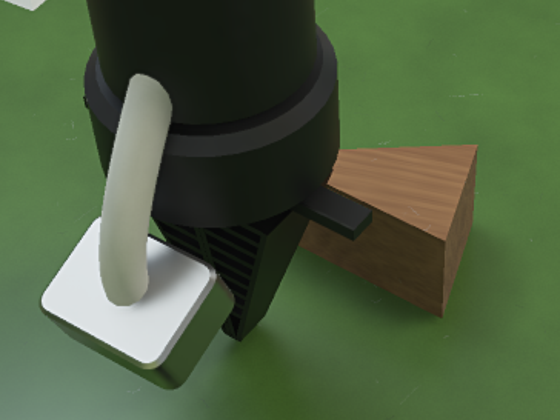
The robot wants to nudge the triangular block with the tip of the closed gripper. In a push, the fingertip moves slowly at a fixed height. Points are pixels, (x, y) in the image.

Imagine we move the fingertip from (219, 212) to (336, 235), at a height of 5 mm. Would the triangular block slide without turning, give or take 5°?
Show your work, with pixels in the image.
In the image, it goes mostly right.
The center of mass is at (394, 218). Projected to the push's height, it's at (394, 247).
The push's line passes through the center of mass.
Pushing right, through the center of mass, slides it with almost no turn.
Answer: Yes.
